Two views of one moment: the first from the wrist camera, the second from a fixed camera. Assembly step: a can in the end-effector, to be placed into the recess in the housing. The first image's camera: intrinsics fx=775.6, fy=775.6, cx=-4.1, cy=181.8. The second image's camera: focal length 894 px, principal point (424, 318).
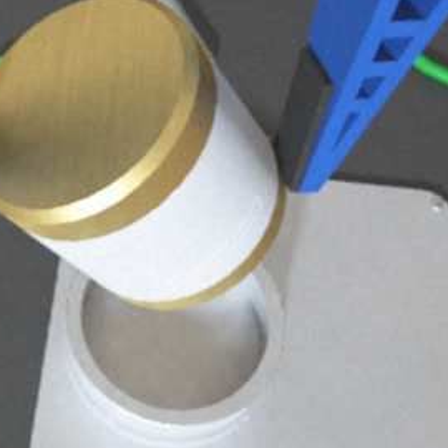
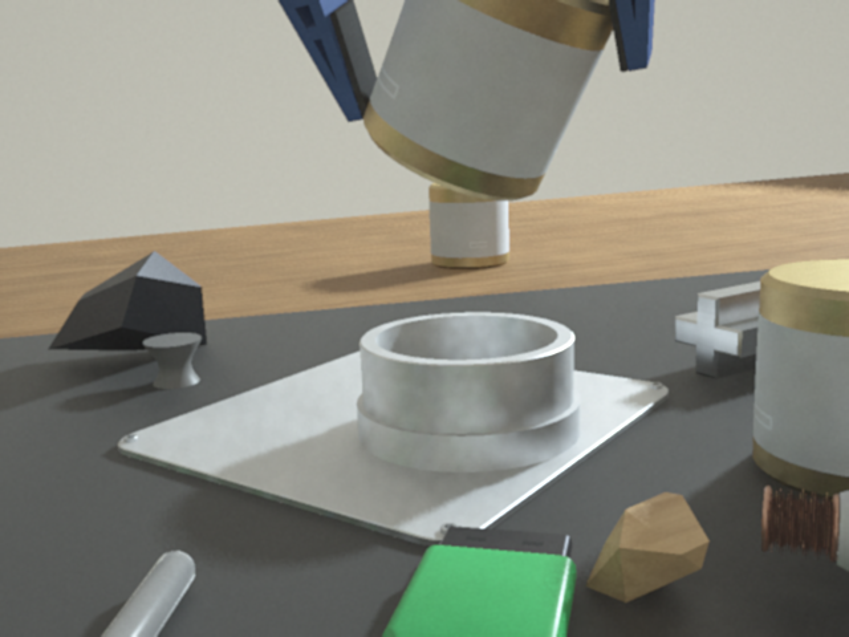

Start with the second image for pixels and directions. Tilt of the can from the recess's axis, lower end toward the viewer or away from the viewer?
Away

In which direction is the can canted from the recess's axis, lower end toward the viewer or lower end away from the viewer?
Away

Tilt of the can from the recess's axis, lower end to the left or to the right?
Left

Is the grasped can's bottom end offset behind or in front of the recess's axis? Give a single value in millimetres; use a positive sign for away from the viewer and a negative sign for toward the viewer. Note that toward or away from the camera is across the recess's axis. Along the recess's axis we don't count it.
-10.9

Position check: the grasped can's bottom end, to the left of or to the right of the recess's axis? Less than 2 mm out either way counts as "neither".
Left
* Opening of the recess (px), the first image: (173, 315)
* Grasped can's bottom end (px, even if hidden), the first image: (180, 209)
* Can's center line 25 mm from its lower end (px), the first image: (133, 163)
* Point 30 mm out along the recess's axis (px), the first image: (182, 284)
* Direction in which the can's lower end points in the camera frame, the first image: [0.57, 0.43, 0.70]
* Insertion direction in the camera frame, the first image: [0.12, 0.43, 0.89]
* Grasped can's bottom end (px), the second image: (449, 157)
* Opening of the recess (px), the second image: (466, 335)
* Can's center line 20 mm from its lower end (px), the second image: (477, 89)
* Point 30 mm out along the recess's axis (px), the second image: (463, 236)
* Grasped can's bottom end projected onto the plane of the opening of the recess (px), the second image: (455, 345)
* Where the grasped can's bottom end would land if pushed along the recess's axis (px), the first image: (165, 279)
